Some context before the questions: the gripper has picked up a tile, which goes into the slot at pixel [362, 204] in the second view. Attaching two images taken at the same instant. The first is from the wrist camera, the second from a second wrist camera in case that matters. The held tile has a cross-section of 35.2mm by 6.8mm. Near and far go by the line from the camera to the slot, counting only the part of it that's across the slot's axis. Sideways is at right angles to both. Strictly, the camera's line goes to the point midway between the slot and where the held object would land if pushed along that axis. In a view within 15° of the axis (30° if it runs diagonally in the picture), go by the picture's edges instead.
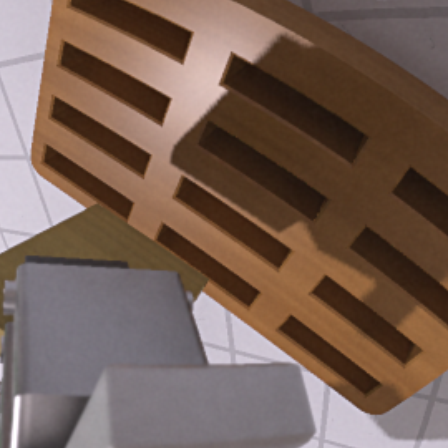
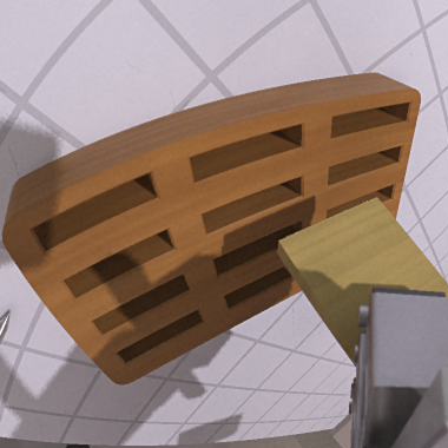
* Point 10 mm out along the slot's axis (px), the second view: (377,217)
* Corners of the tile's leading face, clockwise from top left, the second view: (278,240), (376,196), (371,209), (277,253)
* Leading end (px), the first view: (147,249)
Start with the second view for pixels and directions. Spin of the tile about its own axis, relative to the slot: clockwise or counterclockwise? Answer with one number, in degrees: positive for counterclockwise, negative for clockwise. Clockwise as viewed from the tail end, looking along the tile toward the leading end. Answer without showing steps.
2
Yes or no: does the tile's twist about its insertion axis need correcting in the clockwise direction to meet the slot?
Yes
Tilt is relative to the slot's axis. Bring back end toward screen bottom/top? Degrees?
Toward screen top, 10°
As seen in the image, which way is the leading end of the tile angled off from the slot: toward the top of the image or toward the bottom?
top
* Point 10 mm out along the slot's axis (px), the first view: (89,92)
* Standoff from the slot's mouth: 24.0 mm
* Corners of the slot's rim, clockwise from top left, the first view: (62,41), (169,99), (160,123), (58,65)
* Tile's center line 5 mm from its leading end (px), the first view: (138,256)
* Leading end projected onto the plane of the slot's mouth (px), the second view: (289,185)
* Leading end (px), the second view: (329,223)
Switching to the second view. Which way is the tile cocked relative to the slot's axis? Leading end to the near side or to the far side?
Near side
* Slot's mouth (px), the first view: (110,80)
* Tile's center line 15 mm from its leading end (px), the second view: (357,261)
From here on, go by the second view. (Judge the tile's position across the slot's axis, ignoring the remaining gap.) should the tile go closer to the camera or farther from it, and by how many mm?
farther from the camera, 40.1 mm
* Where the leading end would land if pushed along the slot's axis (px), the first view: (190,204)
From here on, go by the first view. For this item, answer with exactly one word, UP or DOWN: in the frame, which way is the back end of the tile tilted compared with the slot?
UP
